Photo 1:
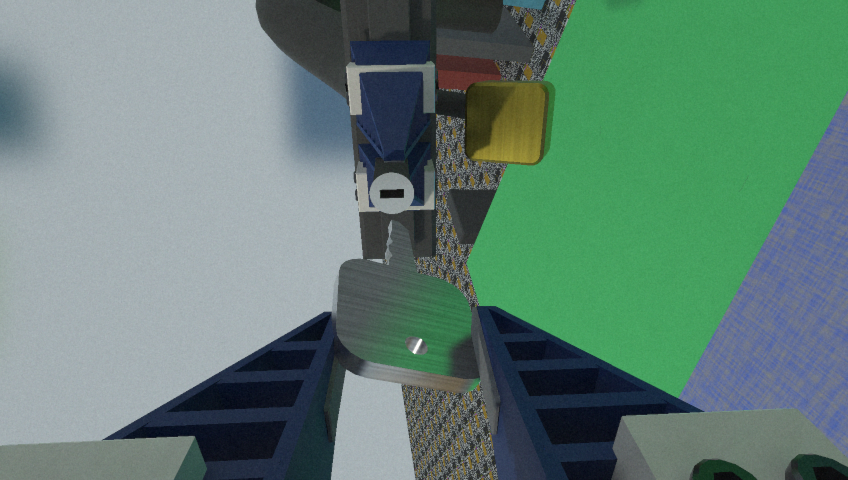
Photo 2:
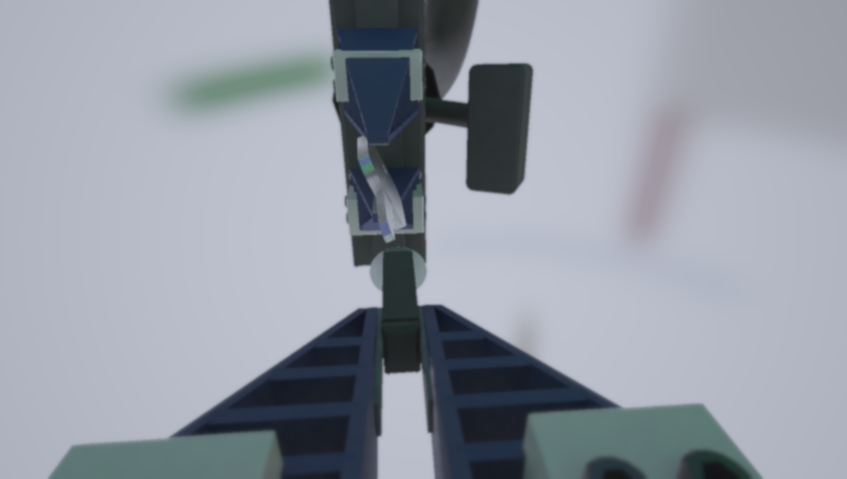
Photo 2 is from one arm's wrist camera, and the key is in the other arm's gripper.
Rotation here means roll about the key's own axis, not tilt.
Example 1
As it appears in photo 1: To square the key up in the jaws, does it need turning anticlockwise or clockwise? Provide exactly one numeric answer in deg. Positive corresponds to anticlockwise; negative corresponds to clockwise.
23
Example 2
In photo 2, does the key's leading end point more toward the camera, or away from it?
Toward
